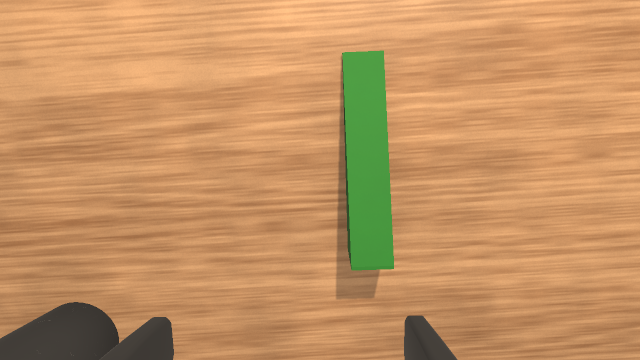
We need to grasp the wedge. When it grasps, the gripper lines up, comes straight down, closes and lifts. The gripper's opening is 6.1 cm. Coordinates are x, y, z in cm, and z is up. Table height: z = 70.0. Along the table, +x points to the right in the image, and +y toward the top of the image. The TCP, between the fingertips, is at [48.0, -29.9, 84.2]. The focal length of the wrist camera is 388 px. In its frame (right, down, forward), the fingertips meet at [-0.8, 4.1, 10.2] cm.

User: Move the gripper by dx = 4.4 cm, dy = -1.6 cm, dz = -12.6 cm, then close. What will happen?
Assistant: It's held firmly, and lifts cleanly.

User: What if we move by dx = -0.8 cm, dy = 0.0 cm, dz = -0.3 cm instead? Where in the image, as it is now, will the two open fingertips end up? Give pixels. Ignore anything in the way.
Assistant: [147, 330] and [371, 329]

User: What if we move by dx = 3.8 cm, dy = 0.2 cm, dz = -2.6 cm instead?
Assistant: [318, 287] and [506, 286]
